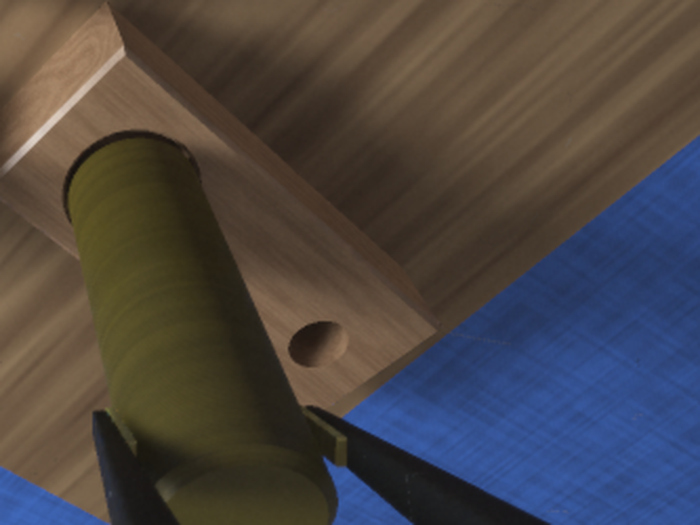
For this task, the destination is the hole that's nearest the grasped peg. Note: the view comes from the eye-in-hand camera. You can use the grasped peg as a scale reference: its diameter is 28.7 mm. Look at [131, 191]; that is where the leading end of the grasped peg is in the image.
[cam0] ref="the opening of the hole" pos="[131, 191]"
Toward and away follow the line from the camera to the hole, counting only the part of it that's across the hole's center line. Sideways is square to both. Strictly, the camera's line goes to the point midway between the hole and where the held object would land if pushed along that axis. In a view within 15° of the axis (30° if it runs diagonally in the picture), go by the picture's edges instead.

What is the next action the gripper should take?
It's lined up and straight, so push it straight in.
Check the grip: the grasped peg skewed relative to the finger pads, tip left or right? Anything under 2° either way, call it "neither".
neither
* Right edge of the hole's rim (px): [195, 170]
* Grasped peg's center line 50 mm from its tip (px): [174, 325]
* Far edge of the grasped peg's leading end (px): [145, 235]
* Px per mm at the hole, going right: 4.6
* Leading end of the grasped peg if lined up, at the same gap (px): [131, 192]
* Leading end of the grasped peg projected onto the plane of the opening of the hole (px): [131, 191]
